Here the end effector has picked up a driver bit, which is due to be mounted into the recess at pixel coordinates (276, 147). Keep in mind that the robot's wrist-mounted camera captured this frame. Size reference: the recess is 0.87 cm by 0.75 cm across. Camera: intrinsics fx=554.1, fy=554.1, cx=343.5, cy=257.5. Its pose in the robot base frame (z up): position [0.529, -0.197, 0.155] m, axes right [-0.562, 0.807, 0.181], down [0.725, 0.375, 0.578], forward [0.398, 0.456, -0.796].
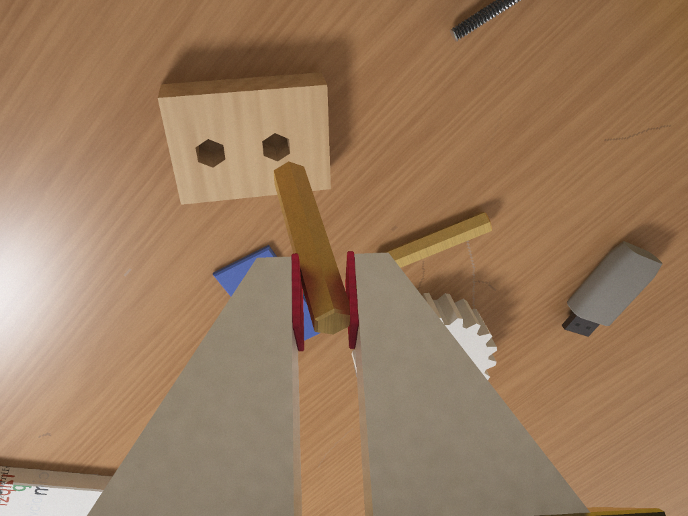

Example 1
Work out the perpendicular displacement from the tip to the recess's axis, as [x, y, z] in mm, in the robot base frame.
[6.8, 3.9, 0.0]
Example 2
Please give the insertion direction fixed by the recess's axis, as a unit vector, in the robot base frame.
[0.00, 0.00, -1.00]
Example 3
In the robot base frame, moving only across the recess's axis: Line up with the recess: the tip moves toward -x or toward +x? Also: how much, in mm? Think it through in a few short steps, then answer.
Move to the right ≈ -1.7 mm, along [-0.67, 0.74, 0.00]
Move away from the viewer ≈ 7.7 mm, along [0.74, 0.67, 0.00]
x: -1.7 × -0.67 + 7.7 × 0.74 = 6.8 mm
=> +x, 6.8 mm
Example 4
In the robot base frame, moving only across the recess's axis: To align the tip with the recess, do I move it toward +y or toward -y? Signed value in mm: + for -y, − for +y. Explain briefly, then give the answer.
Move to the right ≈ -1.7 mm, along [-0.67, 0.74, 0.00]
Move away from the viewer ≈ 7.7 mm, along [0.74, 0.67, 0.00]
y: -1.7 × 0.74 + 7.7 × 0.67 = 3.9 mm
=> -3.9
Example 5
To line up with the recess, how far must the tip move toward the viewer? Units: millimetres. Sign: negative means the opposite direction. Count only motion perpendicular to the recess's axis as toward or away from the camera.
-7.7
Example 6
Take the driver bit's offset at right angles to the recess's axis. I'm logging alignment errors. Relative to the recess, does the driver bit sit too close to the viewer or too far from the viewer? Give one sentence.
It sits too close to the viewer.
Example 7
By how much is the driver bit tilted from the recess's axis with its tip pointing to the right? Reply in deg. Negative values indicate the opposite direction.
-3
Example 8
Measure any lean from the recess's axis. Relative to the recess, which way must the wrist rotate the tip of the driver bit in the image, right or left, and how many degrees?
Right, 3 degrees
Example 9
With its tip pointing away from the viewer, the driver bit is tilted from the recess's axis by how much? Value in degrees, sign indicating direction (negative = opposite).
-13
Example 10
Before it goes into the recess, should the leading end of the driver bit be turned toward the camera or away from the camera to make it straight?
away
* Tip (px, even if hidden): [288, 173]
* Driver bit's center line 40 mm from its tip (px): [331, 315]
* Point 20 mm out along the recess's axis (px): [283, 180]
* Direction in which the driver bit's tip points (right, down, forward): [-0.25, -0.73, 0.63]
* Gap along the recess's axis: 31.7 mm
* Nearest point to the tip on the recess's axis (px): [287, 204]
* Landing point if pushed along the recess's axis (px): [276, 120]
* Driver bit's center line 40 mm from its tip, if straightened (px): [312, 282]
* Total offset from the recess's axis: 7.9 mm
